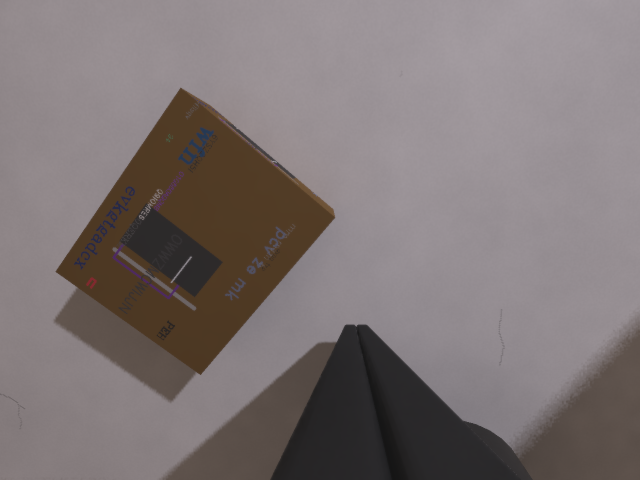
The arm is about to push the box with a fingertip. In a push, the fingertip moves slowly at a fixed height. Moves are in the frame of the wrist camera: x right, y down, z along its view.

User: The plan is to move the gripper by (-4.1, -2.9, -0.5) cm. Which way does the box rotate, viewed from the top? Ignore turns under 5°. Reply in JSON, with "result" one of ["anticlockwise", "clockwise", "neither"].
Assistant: {"result": "neither"}
